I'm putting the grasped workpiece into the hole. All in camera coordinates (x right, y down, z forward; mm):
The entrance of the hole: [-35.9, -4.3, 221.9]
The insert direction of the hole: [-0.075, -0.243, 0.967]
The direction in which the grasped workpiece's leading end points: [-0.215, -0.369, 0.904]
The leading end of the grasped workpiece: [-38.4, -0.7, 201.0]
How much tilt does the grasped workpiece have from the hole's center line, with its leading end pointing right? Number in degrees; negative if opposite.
-8
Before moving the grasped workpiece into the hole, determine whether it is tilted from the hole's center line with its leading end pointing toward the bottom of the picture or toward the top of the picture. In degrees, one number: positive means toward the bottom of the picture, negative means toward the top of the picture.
-8
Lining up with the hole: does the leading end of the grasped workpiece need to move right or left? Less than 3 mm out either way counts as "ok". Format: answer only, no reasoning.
Right
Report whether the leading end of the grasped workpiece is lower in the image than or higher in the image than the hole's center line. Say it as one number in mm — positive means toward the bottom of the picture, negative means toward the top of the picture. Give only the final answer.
-2
